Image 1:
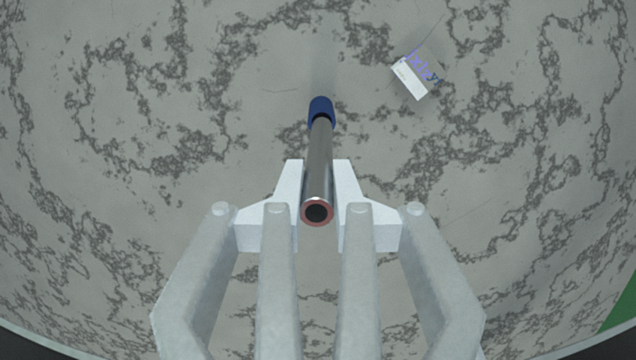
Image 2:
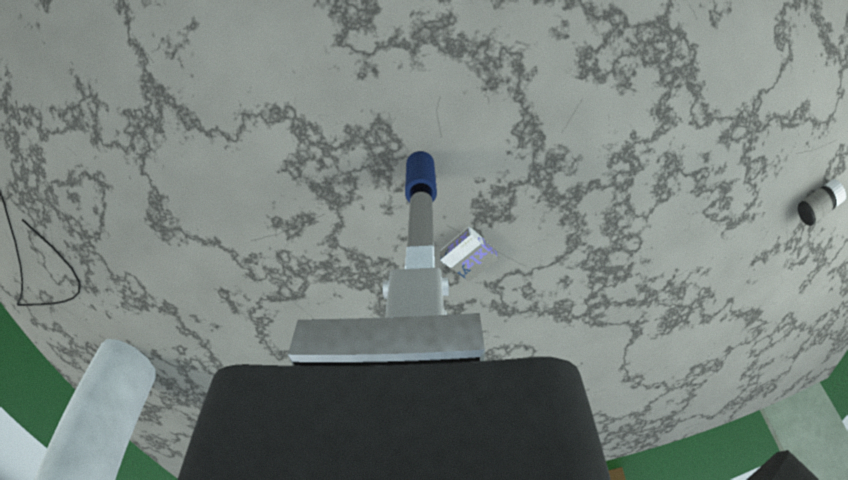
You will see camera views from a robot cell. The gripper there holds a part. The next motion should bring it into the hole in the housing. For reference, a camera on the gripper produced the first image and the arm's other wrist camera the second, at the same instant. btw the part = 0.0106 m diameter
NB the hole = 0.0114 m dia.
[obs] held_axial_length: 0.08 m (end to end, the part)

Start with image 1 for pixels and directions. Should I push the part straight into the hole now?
Yes. It's lined up and straight, so guide it straight in.
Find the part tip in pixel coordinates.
[321, 126]
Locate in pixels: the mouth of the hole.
[321, 122]
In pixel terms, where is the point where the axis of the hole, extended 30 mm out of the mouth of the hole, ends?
[322, 140]
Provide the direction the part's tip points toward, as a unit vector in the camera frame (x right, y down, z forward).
[0.03, -0.47, 0.88]
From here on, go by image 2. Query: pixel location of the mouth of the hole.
[421, 193]
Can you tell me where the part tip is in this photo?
[421, 202]
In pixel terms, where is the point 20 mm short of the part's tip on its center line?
[420, 224]
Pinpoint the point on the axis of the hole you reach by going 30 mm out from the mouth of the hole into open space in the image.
[421, 227]
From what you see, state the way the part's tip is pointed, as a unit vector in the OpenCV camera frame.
[0.00, -0.55, 0.83]
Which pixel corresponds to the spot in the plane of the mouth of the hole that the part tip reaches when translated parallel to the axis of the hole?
[421, 193]
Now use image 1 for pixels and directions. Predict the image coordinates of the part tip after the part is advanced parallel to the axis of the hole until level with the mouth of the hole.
[321, 122]
